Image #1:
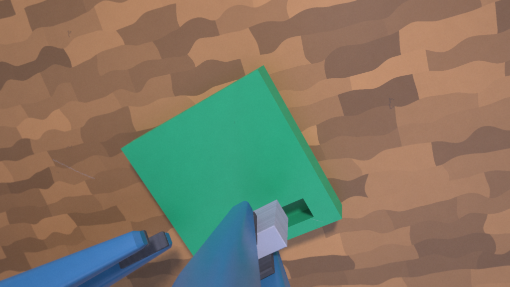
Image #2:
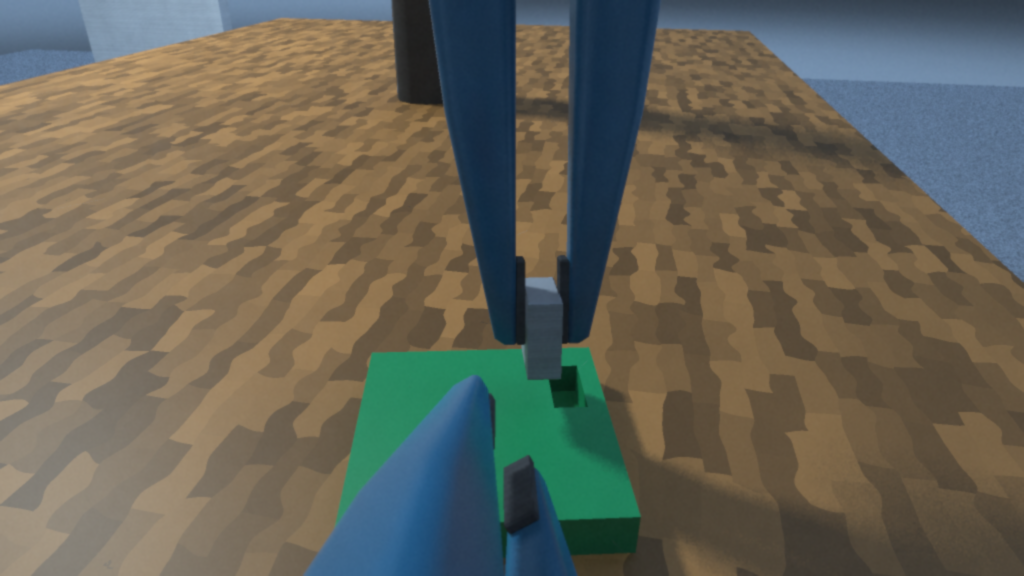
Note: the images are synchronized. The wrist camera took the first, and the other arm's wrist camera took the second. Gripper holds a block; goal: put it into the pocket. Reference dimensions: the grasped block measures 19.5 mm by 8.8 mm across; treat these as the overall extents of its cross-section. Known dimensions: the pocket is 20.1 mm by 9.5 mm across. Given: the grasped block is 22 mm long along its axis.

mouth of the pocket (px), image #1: (287, 216)
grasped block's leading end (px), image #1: (260, 219)
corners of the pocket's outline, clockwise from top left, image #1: (261, 215), (302, 198), (313, 216), (272, 233)
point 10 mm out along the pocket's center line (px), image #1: (283, 229)
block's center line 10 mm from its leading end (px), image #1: (258, 231)
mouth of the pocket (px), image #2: (566, 385)
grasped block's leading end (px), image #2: (540, 363)
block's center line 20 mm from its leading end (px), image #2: (541, 295)
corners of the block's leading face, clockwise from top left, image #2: (521, 348), (551, 347), (561, 379), (527, 380)
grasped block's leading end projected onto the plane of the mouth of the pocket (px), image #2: (538, 397)
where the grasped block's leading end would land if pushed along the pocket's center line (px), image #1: (266, 204)
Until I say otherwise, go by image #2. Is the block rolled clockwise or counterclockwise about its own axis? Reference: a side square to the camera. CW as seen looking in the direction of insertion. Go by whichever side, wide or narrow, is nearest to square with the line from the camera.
counterclockwise
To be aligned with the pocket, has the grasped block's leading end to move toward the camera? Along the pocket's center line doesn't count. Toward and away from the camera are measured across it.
no
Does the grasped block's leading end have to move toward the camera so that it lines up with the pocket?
no
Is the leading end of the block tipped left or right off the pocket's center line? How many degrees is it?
right, 1 degree
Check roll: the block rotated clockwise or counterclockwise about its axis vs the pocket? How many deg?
0 degrees
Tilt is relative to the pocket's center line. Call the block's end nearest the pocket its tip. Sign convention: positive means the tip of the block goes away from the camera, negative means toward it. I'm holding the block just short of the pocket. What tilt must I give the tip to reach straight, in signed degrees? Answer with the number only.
8
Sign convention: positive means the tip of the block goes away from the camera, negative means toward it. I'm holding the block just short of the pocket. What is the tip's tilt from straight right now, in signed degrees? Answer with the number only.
-8
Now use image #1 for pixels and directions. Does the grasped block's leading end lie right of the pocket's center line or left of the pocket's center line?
left
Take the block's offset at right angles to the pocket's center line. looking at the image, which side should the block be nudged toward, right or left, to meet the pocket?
right
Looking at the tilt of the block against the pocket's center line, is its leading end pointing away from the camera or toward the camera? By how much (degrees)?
away, 6 degrees
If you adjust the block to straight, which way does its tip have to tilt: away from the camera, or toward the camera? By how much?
Toward the camera, 6 degrees
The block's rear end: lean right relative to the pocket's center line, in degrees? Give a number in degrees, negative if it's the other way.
+5
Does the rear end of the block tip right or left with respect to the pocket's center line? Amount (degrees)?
right, 5 degrees
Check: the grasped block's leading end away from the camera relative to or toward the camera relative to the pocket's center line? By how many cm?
toward, 0.22 cm
